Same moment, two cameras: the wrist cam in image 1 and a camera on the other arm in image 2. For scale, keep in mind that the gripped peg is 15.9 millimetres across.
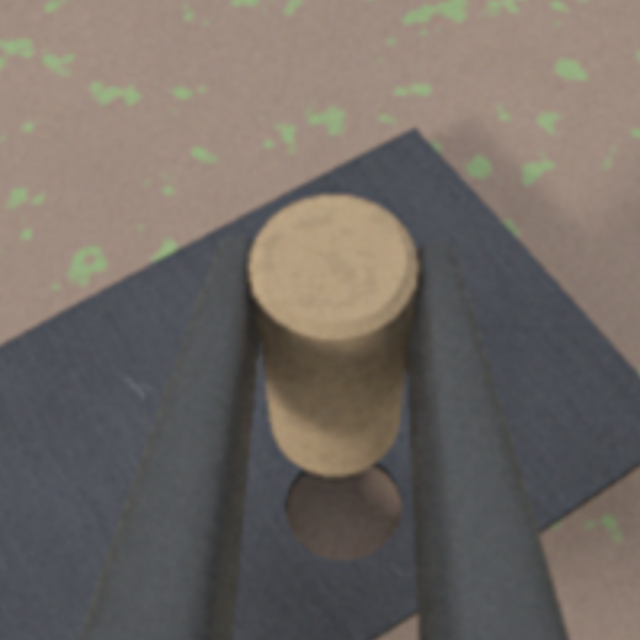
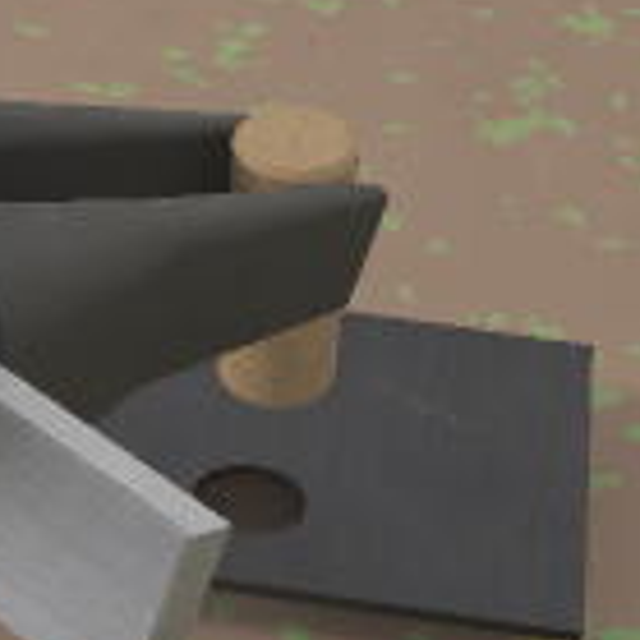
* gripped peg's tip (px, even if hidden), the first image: [335, 418]
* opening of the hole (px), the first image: [343, 505]
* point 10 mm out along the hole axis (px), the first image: [340, 475]
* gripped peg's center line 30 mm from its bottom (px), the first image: [334, 302]
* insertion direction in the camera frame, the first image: [0.03, 0.54, 0.84]
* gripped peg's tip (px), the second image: [275, 375]
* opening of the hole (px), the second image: [249, 499]
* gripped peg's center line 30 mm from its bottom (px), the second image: [291, 194]
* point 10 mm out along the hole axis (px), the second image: [255, 442]
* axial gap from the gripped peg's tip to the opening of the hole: 19.6 mm
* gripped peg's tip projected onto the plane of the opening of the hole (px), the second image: [263, 489]
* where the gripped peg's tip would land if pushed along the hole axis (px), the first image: [342, 483]

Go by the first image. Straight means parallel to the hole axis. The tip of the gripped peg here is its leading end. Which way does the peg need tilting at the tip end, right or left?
Right

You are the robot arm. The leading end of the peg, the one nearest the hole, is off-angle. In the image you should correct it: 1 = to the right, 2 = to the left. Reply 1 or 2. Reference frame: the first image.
1

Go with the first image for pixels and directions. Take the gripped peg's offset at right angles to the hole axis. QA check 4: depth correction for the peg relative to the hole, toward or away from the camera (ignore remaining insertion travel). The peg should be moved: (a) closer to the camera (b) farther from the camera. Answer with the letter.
a

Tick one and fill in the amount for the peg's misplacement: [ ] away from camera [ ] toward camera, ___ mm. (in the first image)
Away from camera, 3.3 mm

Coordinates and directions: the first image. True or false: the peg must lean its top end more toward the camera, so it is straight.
False

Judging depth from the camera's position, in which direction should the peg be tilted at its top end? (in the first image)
Away from the camera's position

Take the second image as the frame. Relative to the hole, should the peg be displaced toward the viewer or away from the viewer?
Toward the viewer

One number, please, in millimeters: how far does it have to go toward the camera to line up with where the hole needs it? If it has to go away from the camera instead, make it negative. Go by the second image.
+2.8 mm
